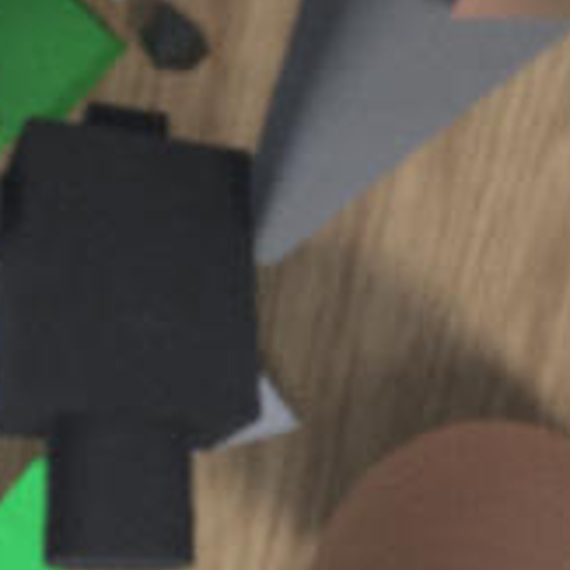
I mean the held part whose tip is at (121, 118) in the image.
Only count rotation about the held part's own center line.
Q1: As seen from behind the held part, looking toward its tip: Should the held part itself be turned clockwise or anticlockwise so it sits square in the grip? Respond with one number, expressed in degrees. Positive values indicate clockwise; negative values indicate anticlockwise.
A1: -15
